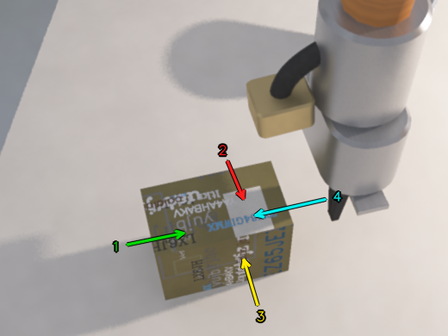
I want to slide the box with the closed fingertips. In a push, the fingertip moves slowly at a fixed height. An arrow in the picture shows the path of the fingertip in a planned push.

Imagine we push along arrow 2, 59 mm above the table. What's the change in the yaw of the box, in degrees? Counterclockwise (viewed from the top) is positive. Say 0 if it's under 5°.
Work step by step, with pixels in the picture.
The push goes from (227, 161) to (243, 198).
In the picture, it goes mostly down.
The center of mass is at (217, 231). Projected to the push's height, it's at (216, 218).
The push's line passes right of the center of mass.
Pushing down, right of the center of mass, turns it clockwise.
Answer: -19
